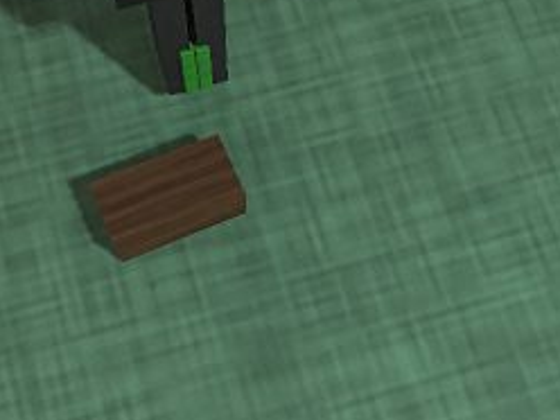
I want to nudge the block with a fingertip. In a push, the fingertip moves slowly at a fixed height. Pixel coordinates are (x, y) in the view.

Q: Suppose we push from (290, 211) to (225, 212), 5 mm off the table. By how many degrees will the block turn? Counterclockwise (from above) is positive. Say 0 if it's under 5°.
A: 0
